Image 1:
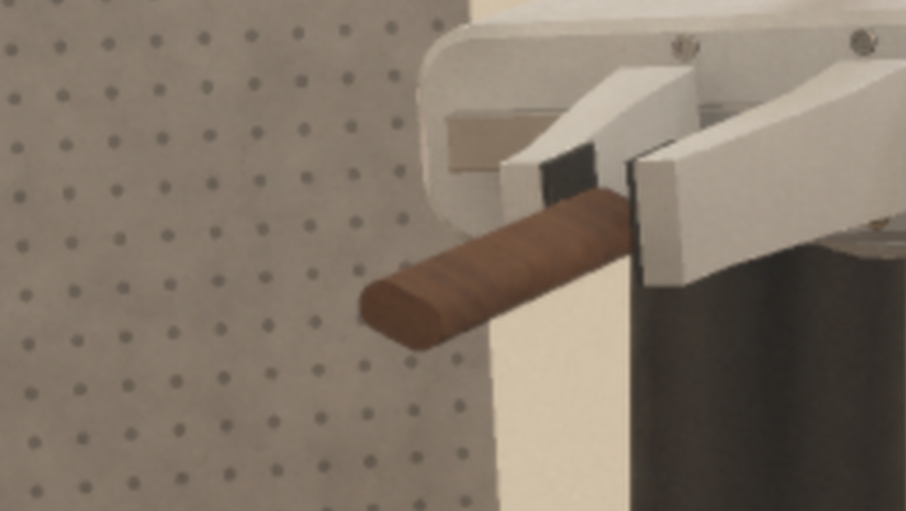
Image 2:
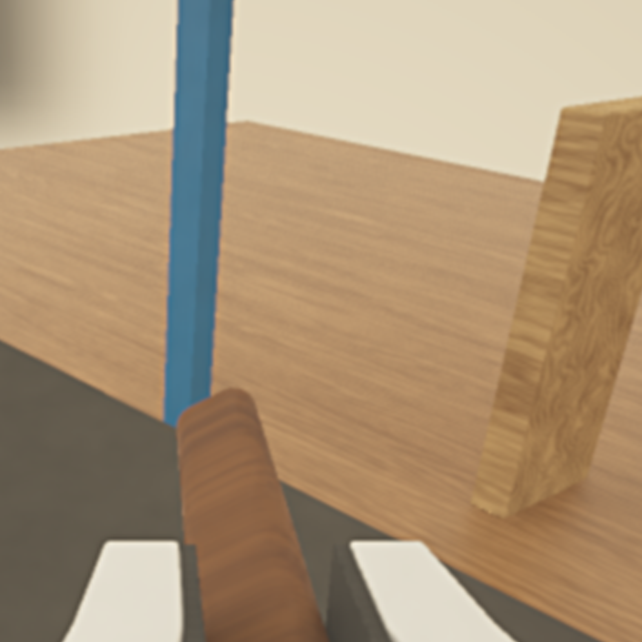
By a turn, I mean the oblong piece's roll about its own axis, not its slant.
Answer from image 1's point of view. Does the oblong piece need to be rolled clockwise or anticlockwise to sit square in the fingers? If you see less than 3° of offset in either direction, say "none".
Anticlockwise

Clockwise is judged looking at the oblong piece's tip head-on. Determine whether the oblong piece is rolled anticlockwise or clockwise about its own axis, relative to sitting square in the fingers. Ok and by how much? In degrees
Clockwise, 28°
